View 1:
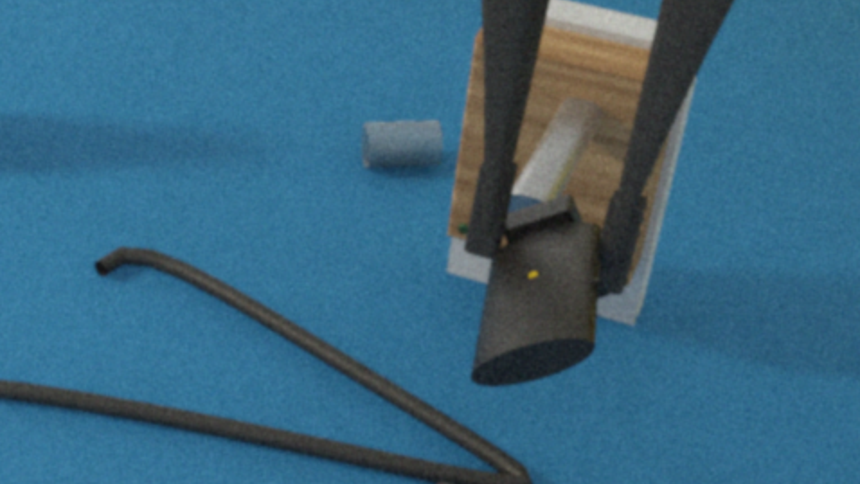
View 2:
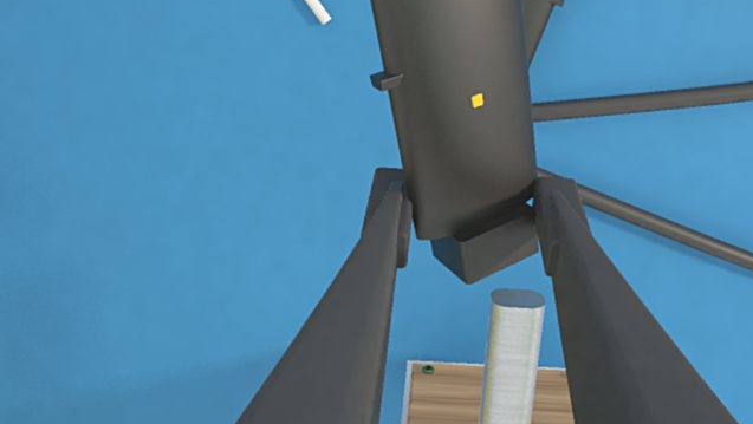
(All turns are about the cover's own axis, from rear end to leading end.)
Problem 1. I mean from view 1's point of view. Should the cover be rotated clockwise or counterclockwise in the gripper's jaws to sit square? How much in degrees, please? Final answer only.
Clockwise, 31°

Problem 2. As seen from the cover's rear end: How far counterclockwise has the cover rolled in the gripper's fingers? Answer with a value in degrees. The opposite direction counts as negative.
+31

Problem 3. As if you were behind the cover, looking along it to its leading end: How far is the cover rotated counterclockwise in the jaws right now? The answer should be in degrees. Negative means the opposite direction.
+31

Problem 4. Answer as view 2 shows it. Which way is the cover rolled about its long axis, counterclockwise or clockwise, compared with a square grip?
Counterclockwise
